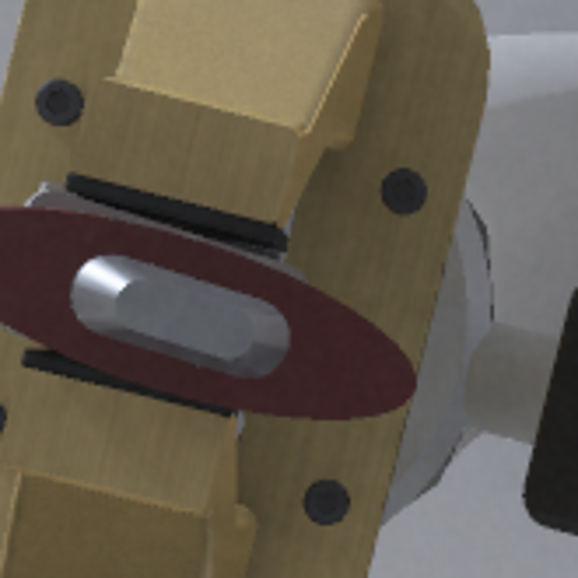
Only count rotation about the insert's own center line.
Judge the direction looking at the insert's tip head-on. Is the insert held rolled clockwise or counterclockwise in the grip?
clockwise

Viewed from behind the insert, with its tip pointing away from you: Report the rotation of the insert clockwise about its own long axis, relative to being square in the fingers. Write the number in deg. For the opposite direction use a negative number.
-3

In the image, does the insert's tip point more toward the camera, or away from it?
toward

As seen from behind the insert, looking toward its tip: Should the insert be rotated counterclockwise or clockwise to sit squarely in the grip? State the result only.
clockwise
